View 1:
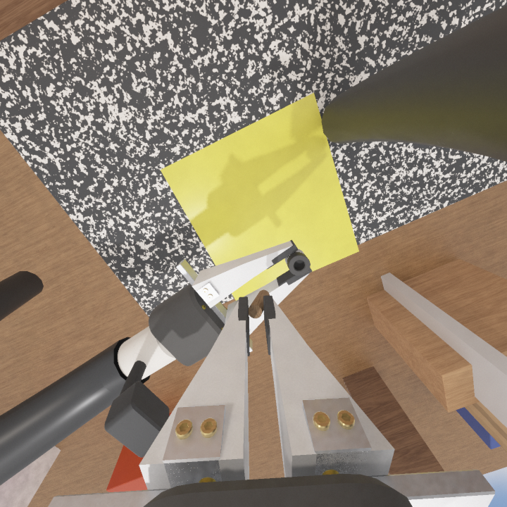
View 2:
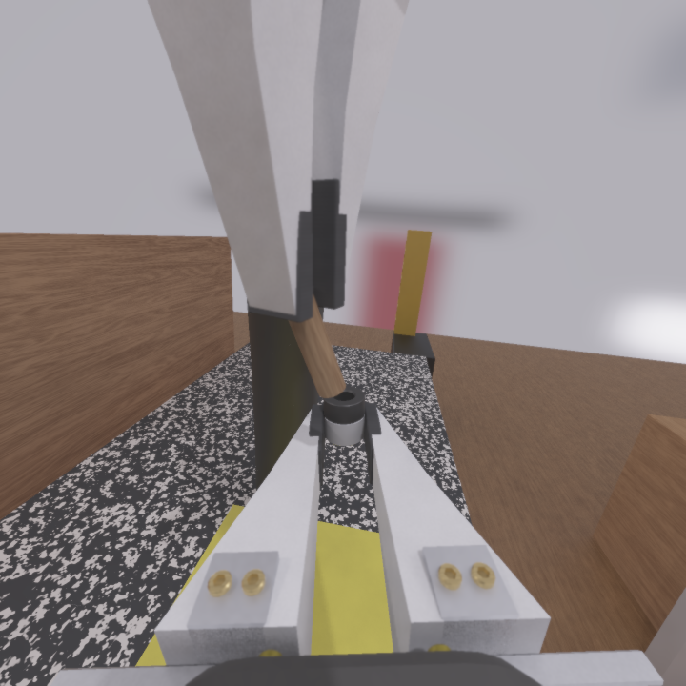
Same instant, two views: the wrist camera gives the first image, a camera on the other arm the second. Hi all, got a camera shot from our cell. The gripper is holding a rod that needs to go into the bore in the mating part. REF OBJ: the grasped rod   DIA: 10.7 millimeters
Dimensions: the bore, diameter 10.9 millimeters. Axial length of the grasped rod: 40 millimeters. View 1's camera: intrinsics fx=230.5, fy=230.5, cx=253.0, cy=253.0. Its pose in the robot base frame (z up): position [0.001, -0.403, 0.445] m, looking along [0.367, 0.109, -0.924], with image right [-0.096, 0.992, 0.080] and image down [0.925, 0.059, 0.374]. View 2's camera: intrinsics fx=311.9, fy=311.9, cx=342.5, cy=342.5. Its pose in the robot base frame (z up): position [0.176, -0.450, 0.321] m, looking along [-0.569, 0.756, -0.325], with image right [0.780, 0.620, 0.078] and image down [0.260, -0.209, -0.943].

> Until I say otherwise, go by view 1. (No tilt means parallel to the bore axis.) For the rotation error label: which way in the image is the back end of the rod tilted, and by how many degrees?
Left, 9.1°
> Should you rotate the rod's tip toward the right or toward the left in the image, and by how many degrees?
Toward the left, 9.1°
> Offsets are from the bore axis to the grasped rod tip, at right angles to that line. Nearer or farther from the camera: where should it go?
nearer
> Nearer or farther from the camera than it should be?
farther
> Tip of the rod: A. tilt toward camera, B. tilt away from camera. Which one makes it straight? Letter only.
A
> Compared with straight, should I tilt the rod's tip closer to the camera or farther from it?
Closer to the camera.
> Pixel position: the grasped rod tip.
[263, 295]
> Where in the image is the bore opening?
[299, 265]
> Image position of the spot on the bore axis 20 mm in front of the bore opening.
[304, 273]
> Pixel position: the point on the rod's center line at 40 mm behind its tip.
[254, 311]
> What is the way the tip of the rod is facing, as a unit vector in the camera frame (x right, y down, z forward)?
[0.21, -0.12, 0.97]
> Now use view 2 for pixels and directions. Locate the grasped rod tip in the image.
[332, 389]
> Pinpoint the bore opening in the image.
[344, 394]
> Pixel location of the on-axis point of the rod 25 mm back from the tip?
[309, 329]
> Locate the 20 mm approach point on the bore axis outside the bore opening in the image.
[343, 359]
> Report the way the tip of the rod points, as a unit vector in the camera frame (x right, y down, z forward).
[0.30, 0.87, 0.40]
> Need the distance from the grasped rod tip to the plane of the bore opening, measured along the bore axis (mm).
24.9 mm
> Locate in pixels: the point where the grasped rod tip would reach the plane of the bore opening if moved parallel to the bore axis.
[333, 445]
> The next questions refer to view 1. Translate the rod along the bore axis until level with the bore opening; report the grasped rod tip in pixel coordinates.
[262, 283]
